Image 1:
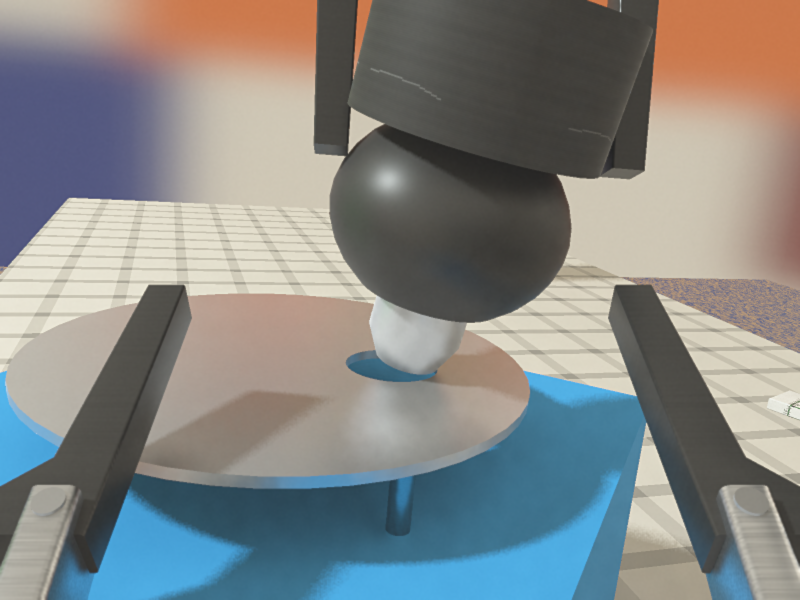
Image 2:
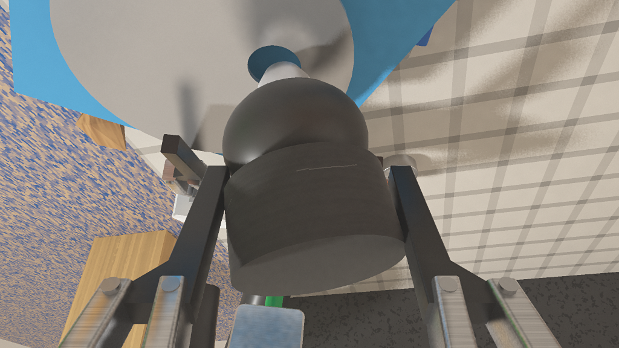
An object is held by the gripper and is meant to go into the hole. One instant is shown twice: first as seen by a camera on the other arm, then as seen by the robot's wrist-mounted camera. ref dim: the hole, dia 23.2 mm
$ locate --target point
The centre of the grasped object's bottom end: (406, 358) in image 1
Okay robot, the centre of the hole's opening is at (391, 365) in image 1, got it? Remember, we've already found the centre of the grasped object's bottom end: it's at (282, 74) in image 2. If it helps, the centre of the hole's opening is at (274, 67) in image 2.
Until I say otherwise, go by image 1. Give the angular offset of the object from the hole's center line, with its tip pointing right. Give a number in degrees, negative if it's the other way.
-10.6
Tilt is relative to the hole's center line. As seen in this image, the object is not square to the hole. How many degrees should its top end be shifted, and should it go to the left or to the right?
10.6 degrees, to the left
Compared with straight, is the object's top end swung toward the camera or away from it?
The top end is swung toward the camera.
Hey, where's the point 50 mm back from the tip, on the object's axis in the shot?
(465, 164)
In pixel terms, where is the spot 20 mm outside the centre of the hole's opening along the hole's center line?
(398, 287)
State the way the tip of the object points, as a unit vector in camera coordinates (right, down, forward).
[-0.26, 0.91, 0.33]
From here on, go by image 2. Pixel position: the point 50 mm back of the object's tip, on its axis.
(301, 173)
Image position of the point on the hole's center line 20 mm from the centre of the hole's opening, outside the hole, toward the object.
(271, 100)
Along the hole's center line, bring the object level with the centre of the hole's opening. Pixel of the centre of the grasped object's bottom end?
(282, 71)
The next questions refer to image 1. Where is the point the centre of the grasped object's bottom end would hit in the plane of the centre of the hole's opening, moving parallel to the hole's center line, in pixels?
(405, 368)
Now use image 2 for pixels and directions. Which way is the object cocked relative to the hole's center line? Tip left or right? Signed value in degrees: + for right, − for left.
-10.7
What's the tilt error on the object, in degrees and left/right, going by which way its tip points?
10.7° left
